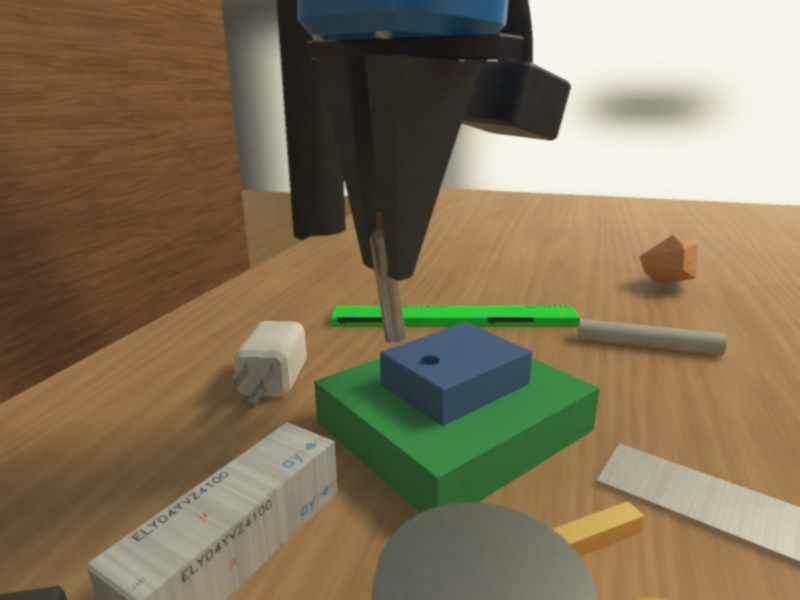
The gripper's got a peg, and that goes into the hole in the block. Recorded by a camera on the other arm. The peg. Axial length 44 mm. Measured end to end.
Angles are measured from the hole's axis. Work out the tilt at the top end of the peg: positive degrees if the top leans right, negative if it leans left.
-6°
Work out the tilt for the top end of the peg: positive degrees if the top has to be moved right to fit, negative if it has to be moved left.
+6°
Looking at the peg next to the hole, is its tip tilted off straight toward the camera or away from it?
Its tip is tilted off away from the camera.
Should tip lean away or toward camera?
toward
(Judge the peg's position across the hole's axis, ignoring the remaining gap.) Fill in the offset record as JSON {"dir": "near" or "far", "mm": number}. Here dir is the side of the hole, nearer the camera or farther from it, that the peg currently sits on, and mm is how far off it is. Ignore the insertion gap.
{"dir": "near", "mm": 3.7}
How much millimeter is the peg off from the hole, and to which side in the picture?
13.2 mm to the left
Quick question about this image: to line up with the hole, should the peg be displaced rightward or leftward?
It should be displaced rightward.
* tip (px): x=396, y=337
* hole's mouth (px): x=428, y=359
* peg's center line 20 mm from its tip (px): x=390, y=293
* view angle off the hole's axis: 62°
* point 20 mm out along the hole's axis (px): x=429, y=315
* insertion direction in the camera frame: [0.01, 0.93, 0.36]
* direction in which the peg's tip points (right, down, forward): [0.12, 0.89, 0.44]
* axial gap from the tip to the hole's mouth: 11.9 mm
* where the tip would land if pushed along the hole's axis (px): x=396, y=363
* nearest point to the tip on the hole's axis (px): x=429, y=333
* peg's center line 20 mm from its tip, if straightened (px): x=396, y=291
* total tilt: 8°
